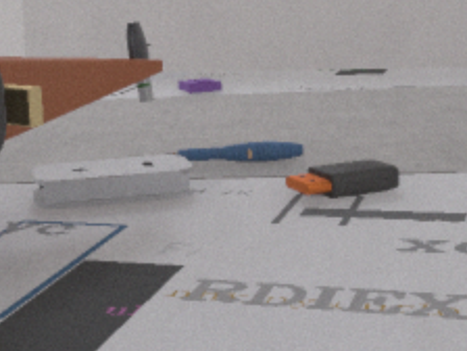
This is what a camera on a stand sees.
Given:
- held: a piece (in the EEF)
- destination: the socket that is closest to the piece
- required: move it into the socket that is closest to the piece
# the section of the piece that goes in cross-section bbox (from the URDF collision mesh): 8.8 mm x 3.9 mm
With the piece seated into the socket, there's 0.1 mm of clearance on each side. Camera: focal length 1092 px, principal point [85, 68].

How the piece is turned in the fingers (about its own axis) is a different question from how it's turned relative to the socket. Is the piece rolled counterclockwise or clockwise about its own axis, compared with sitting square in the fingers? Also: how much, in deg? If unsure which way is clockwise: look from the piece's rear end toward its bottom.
Hard to tell from this view: probably between 11.0° counterclockwise and 60.0° counterclockwise. A closer look or another angle would help.
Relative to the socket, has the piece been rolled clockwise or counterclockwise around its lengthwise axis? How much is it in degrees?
Unclear from this view: probably between 51.0° clockwise and 2.0° clockwise. I'd look again from closer, or from another side.
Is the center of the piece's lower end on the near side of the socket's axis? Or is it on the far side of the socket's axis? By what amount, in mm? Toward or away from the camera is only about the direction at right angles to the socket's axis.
Can't tell exactly from this view: somewhere between 12.0 mm to the near side and 8.0 mm to the far side. I'd look again from closer, or from another side.
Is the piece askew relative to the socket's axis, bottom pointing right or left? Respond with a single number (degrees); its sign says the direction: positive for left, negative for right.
-6.7
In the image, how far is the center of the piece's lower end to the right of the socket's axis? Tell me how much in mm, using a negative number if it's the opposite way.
1.3
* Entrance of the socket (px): [147, 164]
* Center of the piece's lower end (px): [147, 101]
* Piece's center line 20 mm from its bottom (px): [139, 56]
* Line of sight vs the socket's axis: 78.6°
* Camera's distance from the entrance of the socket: 49.0 cm
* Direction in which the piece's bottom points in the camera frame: [0.17, 0.98, -0.04]
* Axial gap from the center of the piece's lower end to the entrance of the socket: 29.0 mm
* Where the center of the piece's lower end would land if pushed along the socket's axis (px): [150, 166]
